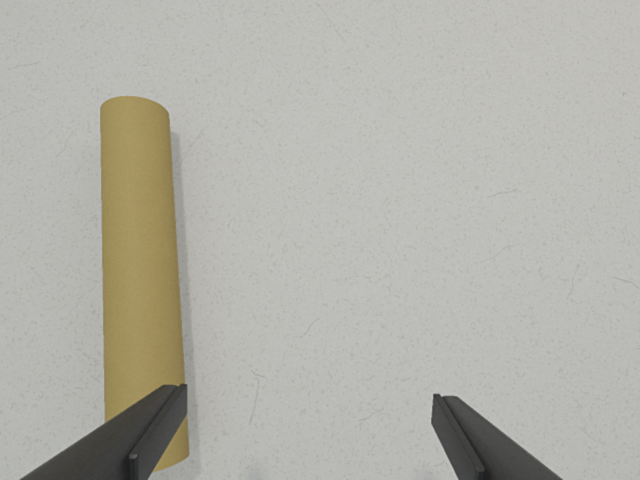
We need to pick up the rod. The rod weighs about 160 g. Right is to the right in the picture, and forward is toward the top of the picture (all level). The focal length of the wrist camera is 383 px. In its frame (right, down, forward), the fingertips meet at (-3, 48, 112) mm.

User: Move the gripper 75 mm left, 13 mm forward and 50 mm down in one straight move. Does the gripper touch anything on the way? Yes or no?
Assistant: No

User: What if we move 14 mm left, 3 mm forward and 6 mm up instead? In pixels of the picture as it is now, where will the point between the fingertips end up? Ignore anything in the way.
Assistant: (260, 395)

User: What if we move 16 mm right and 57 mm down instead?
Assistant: (347, 378)

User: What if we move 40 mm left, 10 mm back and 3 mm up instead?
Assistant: (163, 444)

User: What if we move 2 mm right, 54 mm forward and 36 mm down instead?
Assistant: (315, 248)
